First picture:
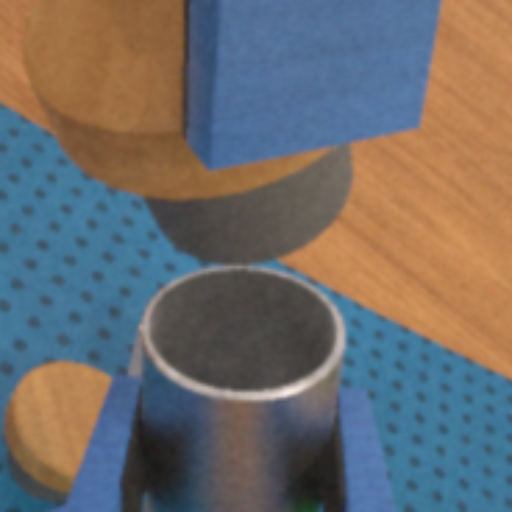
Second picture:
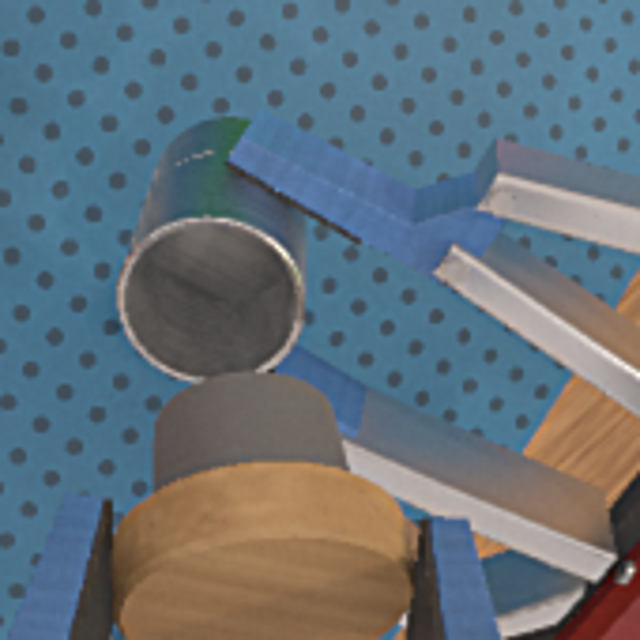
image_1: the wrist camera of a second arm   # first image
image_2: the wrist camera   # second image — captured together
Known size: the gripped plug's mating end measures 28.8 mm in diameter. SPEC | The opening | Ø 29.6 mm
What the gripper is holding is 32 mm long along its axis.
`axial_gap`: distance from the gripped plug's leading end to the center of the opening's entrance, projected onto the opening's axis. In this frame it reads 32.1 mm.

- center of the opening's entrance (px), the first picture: (243, 325)
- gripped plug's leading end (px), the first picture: (250, 181)
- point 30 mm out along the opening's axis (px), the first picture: (252, 162)
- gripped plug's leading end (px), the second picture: (244, 429)
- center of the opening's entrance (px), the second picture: (210, 305)
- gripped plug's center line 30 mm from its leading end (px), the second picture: (266, 603)
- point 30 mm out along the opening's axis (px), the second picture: (194, 396)
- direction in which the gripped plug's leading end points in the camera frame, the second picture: [-0.12, -0.55, 0.83]
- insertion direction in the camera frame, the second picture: [0.02, -0.24, 0.97]
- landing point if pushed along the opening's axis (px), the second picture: (254, 327)
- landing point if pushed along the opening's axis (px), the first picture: (240, 362)
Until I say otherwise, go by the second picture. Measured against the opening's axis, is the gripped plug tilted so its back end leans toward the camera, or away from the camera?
away
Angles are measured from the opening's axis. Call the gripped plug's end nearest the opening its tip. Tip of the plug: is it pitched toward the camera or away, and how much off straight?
Toward, 19°
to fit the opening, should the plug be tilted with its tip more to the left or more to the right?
right
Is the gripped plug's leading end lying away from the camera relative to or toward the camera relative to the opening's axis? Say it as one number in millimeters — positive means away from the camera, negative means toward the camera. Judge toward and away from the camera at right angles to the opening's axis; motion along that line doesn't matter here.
3
